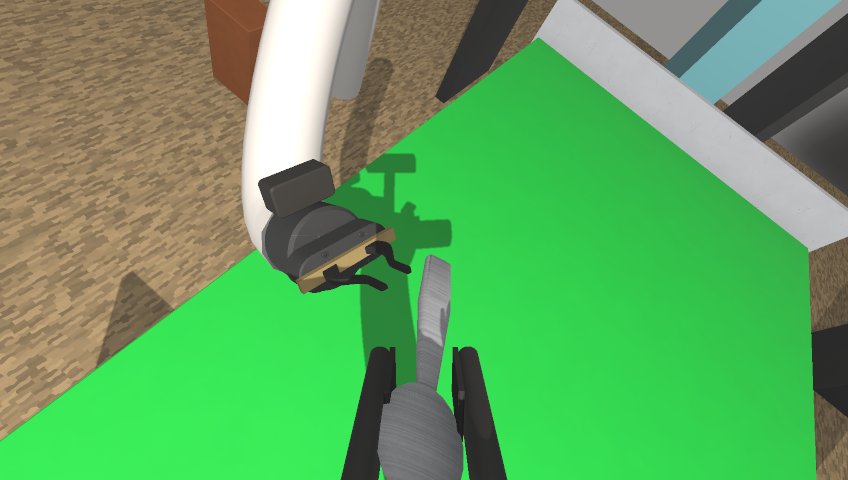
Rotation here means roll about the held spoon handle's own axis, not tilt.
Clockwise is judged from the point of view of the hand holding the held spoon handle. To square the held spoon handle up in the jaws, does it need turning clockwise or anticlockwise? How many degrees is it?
anticlockwise, 28°
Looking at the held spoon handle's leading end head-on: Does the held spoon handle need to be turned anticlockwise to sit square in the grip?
no
